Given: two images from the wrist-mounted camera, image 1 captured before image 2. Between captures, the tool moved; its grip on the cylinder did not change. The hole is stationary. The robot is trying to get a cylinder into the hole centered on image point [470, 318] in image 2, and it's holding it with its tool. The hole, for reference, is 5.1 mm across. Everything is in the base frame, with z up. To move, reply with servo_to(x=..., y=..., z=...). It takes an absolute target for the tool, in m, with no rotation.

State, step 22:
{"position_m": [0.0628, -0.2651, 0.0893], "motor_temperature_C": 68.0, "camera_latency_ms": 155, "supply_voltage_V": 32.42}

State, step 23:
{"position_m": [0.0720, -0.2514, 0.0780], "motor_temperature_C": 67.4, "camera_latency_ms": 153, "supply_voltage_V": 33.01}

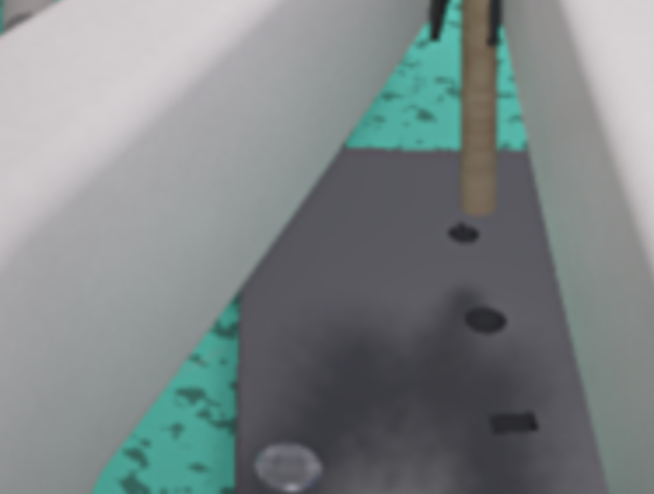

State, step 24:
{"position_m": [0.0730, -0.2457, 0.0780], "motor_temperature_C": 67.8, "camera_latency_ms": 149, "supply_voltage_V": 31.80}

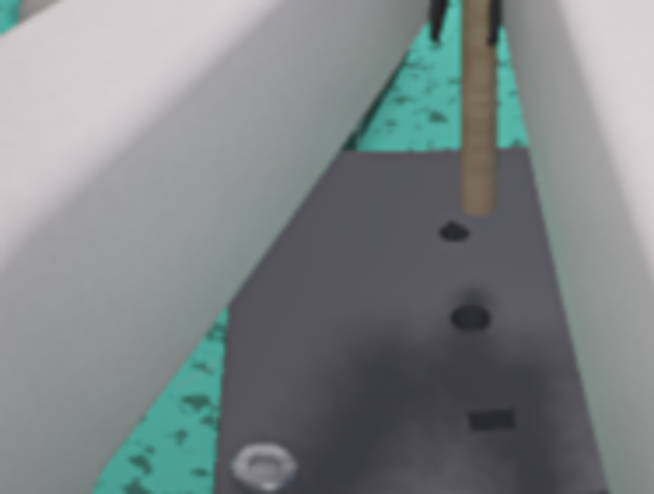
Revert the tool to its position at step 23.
servo_to(x=0.0720, y=-0.2514, z=0.0780)
